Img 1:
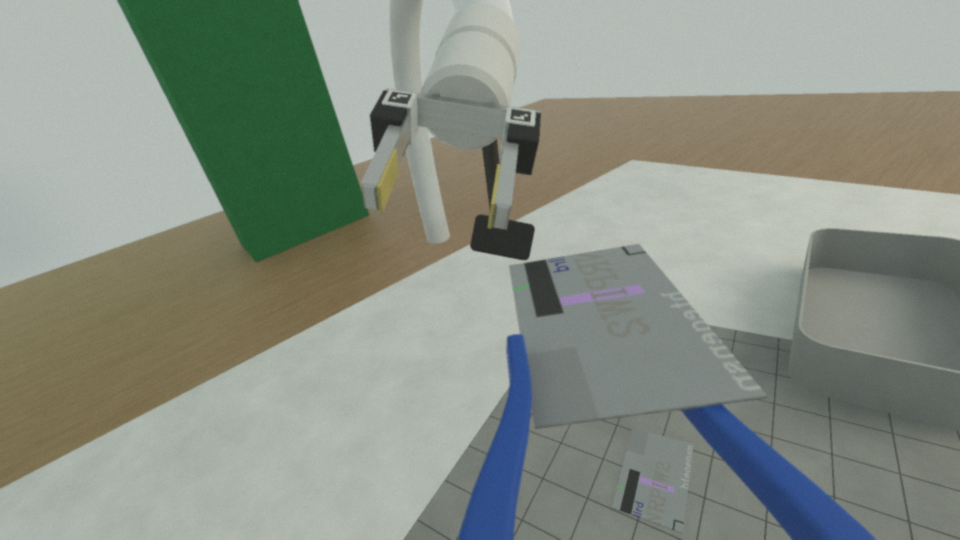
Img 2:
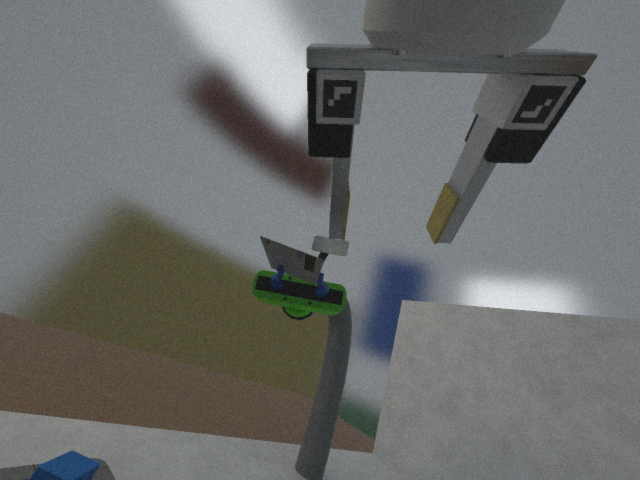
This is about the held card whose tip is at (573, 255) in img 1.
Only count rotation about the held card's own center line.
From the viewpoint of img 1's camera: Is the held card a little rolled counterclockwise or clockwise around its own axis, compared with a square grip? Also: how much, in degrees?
counterclockwise, 11°
